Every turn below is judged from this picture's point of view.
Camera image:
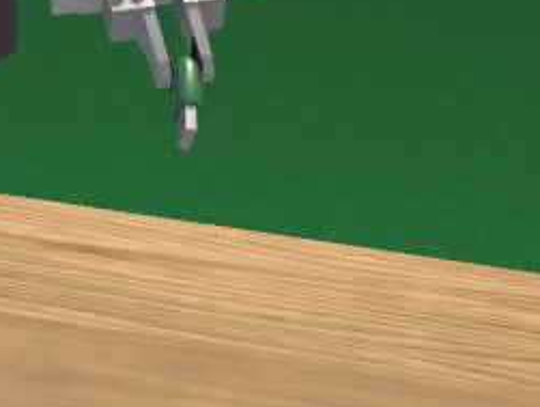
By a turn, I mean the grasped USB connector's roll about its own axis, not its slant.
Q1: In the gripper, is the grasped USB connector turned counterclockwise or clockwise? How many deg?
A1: clockwise, 9.9°

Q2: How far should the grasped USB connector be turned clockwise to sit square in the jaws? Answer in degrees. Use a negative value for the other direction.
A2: -9.9
